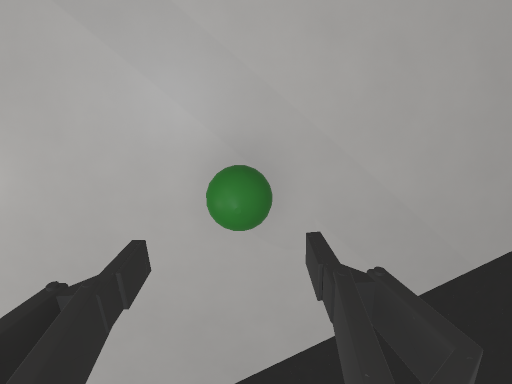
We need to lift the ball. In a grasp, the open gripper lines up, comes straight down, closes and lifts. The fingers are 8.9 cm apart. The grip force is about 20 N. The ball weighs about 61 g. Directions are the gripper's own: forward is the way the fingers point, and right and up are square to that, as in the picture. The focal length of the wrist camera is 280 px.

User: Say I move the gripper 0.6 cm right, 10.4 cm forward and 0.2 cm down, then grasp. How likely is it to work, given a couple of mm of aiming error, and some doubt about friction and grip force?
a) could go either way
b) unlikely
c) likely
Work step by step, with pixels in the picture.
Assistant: Open fingertips: [195, 196] and [292, 192]
Their height above the table: 1.7 cm
Way in: clear.
The fingers overlap it by 4.1 cm from their tips.
Width at the pads: 5.7 cm
Once gripped, the pads press on it head-on.
Weight: about 61 g
Center of mass: [239, 198], 0.1 cm horizontally from the middle of where it's gripped
The pads can hold that.
Answer: c
